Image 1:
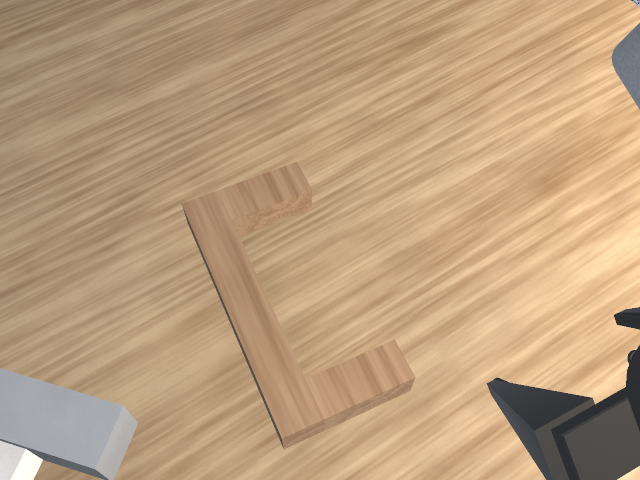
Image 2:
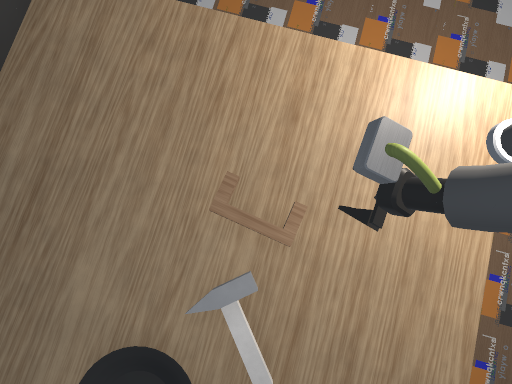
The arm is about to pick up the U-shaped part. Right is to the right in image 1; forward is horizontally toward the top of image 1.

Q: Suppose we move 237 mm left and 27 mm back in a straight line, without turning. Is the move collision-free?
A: Yes
